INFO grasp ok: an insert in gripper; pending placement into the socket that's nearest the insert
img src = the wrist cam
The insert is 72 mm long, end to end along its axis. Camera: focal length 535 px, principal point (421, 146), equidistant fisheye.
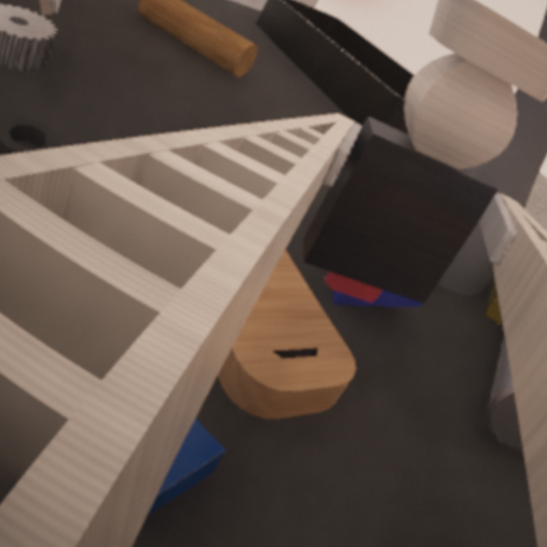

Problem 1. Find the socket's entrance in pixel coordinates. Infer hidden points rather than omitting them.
(297, 353)
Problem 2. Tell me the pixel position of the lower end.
(351, 292)
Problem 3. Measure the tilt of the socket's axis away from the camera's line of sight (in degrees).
50°
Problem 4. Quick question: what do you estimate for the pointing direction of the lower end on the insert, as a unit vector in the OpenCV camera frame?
[-0.49, 0.84, 0.25]
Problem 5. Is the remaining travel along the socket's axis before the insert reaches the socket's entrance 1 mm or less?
No
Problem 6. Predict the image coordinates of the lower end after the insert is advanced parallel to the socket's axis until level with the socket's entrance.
(307, 365)
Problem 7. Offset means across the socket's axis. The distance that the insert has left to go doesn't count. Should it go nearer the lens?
No
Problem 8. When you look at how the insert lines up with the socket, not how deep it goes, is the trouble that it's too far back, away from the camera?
No
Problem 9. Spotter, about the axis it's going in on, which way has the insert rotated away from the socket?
Clockwise
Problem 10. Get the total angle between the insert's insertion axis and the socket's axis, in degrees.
0°
